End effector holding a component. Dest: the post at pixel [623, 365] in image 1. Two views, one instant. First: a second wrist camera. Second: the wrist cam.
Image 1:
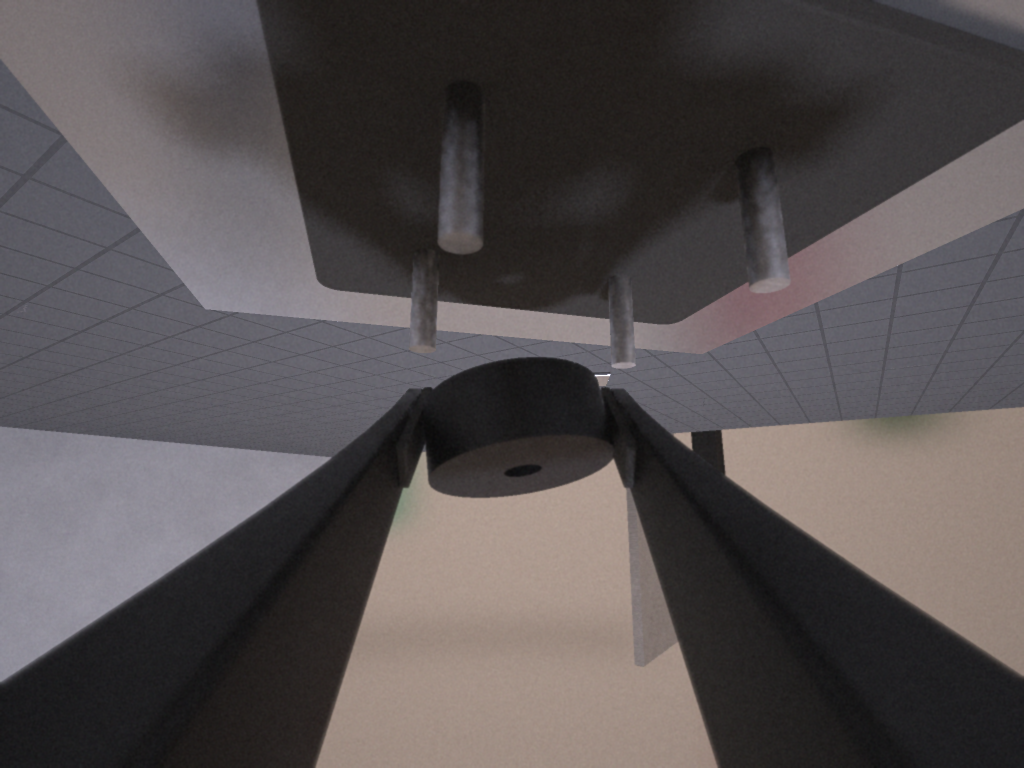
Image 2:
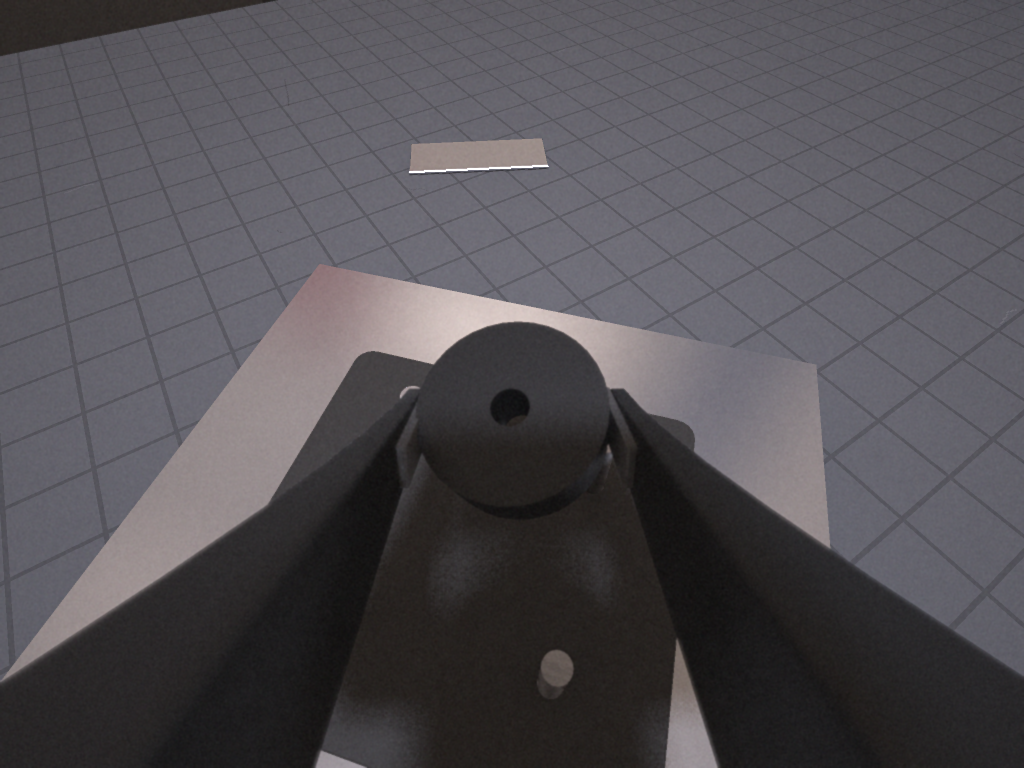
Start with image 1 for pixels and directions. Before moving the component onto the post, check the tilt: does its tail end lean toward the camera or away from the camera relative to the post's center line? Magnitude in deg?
toward, 12°
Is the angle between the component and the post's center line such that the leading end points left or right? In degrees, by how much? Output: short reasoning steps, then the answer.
Leading end at (511, 400)
10 mm back along its center line: (517, 439)
If it were straight, that would be at (511, 442)
The difference has a component of 7.4 px right
At about 4.22 px/mm, that's 7.4 / 4.22 = 1.8 mm
Its tail end leans asin(1.8 / 10) = 10° that way, so its leading end points left
=> left, 10°
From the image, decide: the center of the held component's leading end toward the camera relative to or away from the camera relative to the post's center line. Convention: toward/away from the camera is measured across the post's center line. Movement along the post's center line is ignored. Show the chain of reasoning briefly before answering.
Image 1: leading end at (511, 400), post at (623, 365)
Image 2: leading end at (521, 432), post at (411, 395)
Let g be the gap along the axis, d the offset away from image 1's camera, and s the offset to the right in image 1
s ≈ -29.7 mm
In image 1 it looks 7.1 mm out along the axis: 0.97 g + 0.26 d + 0.03 s = 7.1
In image 2 it looks -16.1 mm out along the axis: 0.6 g + 0.78 d + 0.18 s = -16.1
Solving: g = 15.0 mm, d = -25.4 mm
=> toward
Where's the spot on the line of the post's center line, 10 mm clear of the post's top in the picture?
(625, 399)
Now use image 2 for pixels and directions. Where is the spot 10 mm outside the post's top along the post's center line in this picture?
(405, 374)
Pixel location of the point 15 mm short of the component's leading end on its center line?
(511, 411)
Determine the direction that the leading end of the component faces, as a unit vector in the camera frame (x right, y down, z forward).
[0.15, 0.39, 0.91]
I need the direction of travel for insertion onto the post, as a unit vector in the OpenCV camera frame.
[0.00, 0.59, 0.81]
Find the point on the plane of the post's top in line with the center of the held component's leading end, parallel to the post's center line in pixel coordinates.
(521, 460)
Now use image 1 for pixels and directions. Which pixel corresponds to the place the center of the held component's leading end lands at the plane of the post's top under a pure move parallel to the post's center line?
(511, 342)
